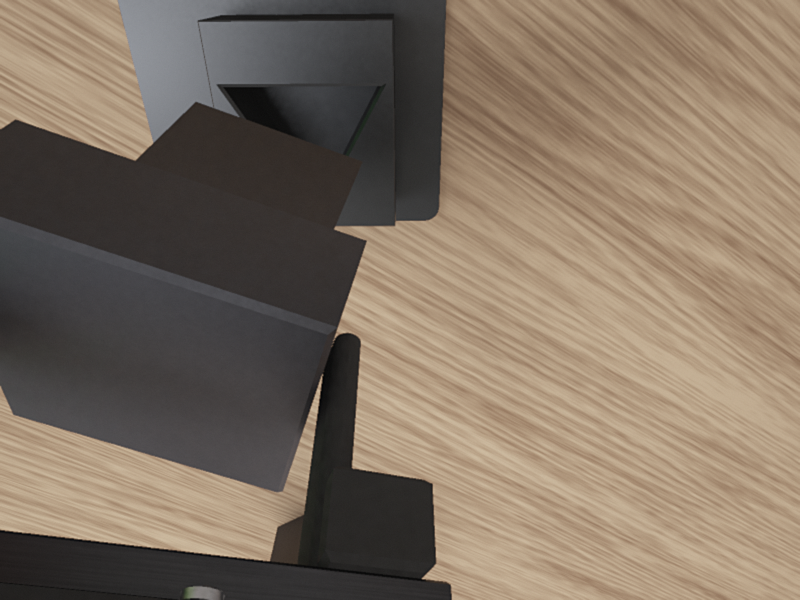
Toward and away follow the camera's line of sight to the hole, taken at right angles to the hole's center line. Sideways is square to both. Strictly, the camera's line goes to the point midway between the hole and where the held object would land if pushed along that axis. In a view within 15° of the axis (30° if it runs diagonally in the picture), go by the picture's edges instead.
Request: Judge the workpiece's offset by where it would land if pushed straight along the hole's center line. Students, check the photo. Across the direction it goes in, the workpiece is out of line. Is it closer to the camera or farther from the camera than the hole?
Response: Farther
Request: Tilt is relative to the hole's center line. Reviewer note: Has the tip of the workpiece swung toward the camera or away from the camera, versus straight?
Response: The tip has swung 16° toward the camera.
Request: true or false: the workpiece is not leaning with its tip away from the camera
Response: true
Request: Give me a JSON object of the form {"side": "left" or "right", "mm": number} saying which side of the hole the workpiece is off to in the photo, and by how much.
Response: {"side": "left", "mm": 2}
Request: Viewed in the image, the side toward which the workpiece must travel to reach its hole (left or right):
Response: Right
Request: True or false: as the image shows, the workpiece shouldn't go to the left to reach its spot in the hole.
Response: True
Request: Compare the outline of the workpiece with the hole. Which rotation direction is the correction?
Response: Counterclockwise
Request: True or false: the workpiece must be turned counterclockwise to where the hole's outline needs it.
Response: True
